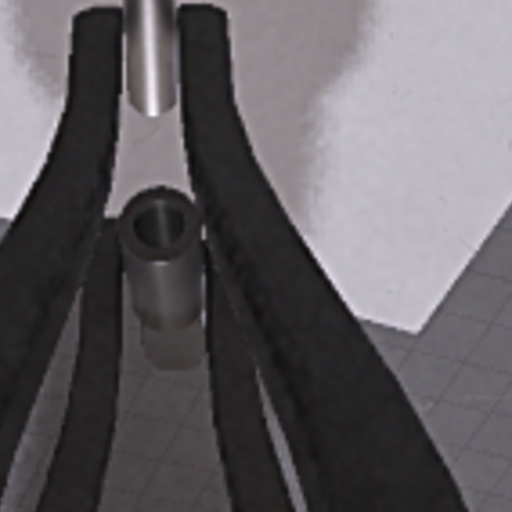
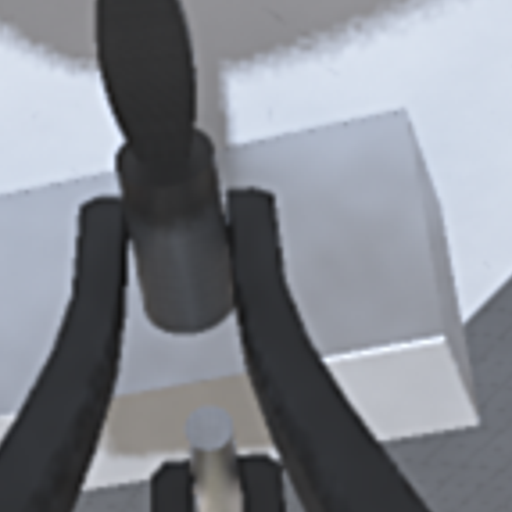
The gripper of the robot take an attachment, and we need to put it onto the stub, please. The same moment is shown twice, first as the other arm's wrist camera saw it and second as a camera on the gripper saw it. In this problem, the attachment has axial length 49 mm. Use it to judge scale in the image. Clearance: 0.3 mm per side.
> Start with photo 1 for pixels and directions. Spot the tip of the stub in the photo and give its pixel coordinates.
(153, 95)

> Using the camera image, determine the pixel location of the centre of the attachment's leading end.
(159, 223)

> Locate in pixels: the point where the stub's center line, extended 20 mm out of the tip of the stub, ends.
(158, 199)

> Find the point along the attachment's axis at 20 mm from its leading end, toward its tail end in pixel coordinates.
(167, 286)

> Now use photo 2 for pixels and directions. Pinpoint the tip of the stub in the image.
(209, 427)

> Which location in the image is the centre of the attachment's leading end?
(190, 301)

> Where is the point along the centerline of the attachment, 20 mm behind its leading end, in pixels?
(167, 173)

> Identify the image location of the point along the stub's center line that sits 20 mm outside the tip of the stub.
(195, 343)

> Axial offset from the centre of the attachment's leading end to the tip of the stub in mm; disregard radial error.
27 mm

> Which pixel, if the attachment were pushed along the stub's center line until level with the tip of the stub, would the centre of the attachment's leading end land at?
(208, 418)

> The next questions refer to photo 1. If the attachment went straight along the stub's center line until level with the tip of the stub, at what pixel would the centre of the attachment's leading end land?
(153, 87)

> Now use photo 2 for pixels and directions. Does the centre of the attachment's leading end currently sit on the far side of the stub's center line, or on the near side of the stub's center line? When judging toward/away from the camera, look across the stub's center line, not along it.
far side

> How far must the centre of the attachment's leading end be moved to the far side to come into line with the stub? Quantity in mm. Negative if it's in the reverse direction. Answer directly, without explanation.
-1

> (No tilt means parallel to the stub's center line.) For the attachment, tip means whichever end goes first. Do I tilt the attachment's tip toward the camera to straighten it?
No.

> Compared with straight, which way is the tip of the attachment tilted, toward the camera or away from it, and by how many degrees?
Toward the camera, 11°

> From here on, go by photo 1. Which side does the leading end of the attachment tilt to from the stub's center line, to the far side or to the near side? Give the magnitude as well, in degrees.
11 degrees to the near side

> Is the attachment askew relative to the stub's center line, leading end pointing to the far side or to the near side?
near side
